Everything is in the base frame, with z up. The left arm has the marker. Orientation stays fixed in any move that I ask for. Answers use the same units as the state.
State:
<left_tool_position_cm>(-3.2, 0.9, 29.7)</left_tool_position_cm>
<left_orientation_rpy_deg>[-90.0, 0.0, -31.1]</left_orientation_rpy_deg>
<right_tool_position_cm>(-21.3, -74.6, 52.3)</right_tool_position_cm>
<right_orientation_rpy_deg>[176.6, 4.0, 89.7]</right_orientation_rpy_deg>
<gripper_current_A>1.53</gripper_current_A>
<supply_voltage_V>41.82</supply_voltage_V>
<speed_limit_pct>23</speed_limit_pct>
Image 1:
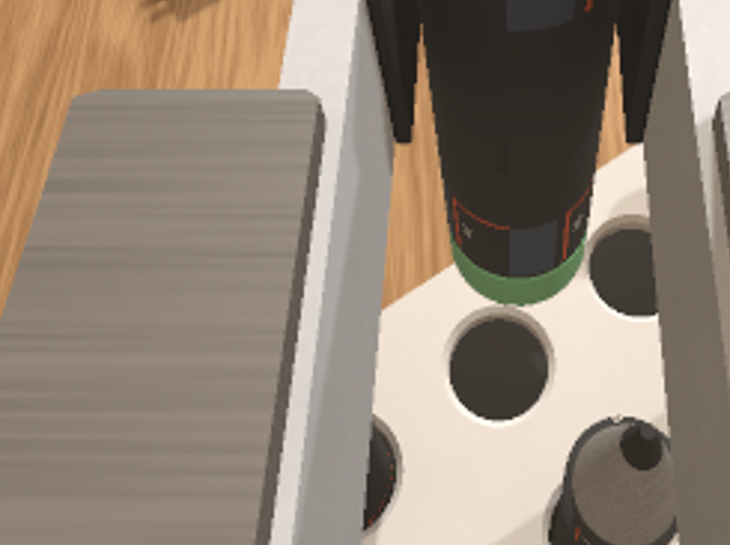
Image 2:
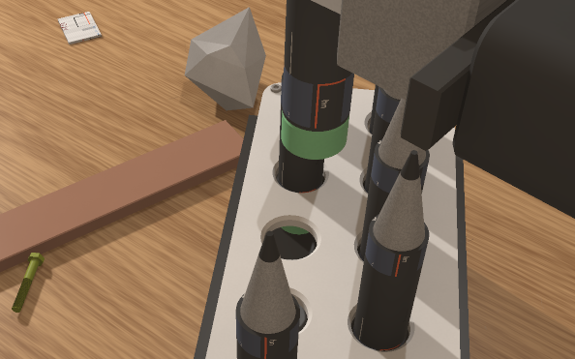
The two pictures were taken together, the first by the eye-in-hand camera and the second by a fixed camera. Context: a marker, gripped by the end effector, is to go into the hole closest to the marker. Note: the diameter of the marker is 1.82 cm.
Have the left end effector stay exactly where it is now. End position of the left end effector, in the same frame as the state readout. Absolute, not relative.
(-3.2, 0.9, 29.7)

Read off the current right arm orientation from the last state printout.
[176.6, 4.0, 89.7]
